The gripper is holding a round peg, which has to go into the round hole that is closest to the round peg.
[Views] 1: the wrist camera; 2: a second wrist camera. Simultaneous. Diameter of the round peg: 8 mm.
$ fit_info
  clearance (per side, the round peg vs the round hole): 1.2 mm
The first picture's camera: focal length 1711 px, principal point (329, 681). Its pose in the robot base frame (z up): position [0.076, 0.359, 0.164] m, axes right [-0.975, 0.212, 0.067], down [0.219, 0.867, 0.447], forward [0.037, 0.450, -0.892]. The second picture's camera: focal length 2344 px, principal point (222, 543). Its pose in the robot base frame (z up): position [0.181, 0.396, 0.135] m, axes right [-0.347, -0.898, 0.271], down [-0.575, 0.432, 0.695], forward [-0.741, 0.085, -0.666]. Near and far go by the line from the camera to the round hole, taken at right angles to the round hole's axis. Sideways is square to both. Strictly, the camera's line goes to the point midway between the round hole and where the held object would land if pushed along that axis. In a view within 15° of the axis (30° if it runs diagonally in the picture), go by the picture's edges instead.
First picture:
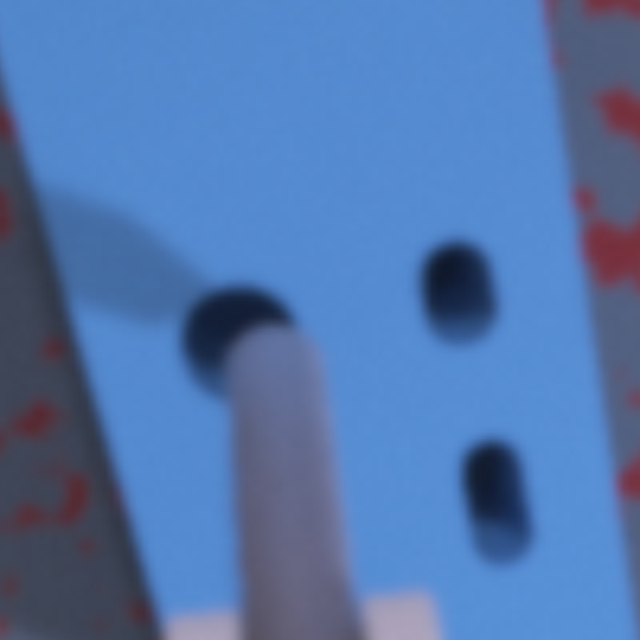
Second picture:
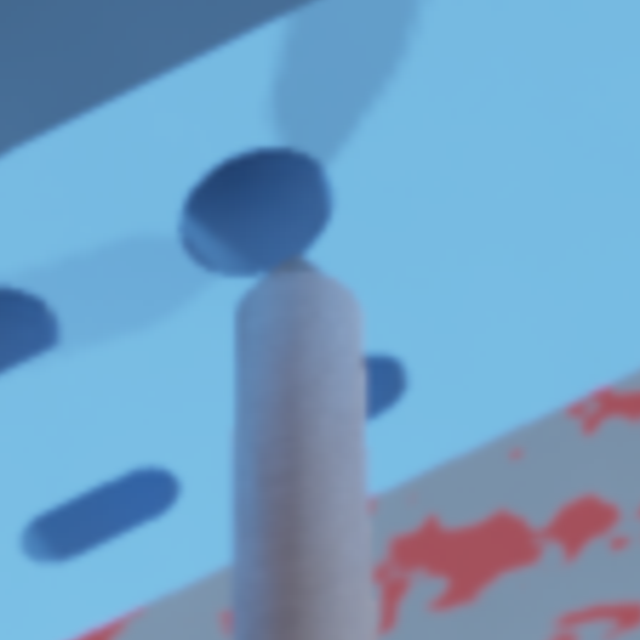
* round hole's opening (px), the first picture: (240, 345)
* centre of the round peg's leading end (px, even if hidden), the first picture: (272, 336)
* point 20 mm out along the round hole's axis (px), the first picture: (245, 418)
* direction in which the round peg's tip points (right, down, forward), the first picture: [-0.08, -0.69, 0.72]
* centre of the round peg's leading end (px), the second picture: (297, 265)
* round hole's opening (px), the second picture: (256, 213)
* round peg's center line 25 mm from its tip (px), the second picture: (301, 564)
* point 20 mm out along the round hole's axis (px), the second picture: (353, 419)
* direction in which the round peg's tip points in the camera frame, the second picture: [0.01, -0.76, 0.65]
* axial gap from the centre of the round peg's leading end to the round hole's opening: 3.0 mm
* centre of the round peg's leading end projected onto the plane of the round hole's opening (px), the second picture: (284, 237)
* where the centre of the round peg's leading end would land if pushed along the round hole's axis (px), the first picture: (270, 327)
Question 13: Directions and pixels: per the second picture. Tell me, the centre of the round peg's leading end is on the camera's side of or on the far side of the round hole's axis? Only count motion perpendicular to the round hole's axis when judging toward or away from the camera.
far side
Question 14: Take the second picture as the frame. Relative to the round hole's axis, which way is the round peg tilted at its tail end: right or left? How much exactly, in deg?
left, 17°
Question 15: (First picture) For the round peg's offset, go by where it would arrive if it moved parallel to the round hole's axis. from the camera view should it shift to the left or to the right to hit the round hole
to the left
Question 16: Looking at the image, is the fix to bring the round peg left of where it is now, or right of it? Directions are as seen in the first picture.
The fix is to bring it left.
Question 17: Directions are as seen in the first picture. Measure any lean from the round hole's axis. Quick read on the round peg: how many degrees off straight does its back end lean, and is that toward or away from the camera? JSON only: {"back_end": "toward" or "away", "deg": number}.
{"back_end": "away", "deg": 17}
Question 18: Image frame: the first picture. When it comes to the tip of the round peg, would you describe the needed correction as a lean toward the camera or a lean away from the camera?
Away
